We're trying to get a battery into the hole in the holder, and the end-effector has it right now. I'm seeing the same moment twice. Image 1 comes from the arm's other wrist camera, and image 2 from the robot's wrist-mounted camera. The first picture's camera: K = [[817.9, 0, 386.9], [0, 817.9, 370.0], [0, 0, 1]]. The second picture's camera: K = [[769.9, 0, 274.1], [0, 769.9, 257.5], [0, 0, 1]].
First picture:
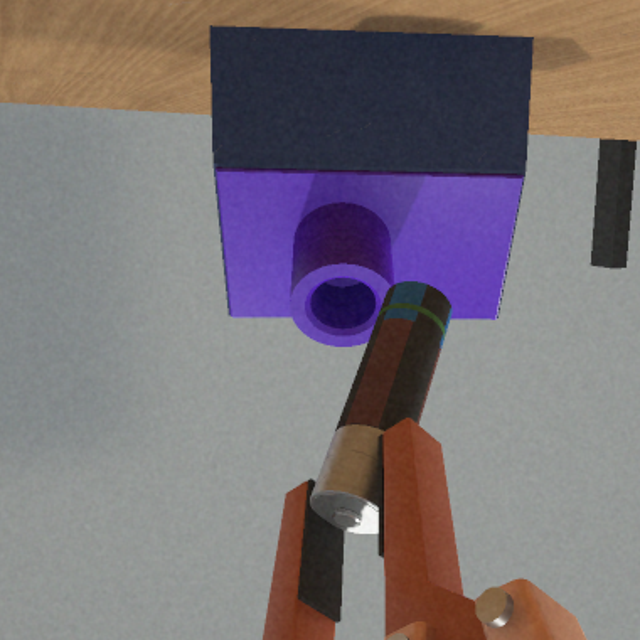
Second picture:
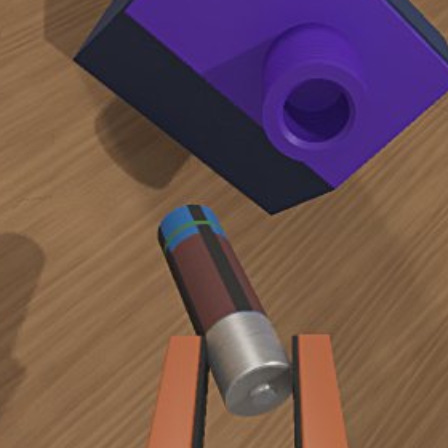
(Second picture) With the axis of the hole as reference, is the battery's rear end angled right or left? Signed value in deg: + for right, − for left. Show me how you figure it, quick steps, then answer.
Tip at [187, 229]
50 mm back along its center line: [261, 391]
If it were straight, that would be at [164, 390]
The difference has a component of 96.2 px right
At about 5.6 px/mm, that's 96.2 / 5.6 = 17.2 mm
Its rear end leans asin(17.2 / 50) = 20° that way, so its tip points left
So: 20

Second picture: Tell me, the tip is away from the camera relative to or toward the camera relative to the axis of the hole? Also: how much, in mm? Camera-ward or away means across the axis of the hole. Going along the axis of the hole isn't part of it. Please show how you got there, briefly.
The second picture: tip at [187, 229], hole at [316, 115]
The first picture: tip at [418, 304], hole at [343, 307]
Let g be the gap along the axis, d the offset away from the second picture's camera, and s the offset to the right in the second picture
s ≈ -30.5 mm
In the second picture it looks 21.5 mm out along the axis: 0.44 g + 0.88 d + 0.15 s = 21.5
In the first picture it looks -0.4 mm out along the axis: 0.63 g - 0.6 d + 0.5 s = -0.4
Solving: g = 35.1 mm, d = 12.1 mm
So: 12.1 mm away

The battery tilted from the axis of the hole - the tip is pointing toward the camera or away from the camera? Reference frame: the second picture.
toward
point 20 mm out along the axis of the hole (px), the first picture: [344, 358]
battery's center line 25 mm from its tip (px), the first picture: [386, 399]
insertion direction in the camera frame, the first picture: [-0.05, -0.69, 0.73]
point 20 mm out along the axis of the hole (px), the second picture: [321, 153]
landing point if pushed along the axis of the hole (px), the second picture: [198, 154]
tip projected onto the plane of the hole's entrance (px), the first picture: [407, 212]

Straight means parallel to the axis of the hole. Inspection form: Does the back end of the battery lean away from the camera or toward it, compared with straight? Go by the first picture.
The back end leans 9° away from the camera.

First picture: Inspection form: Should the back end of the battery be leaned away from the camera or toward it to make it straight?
The back end should be leaned 9° toward the camera.
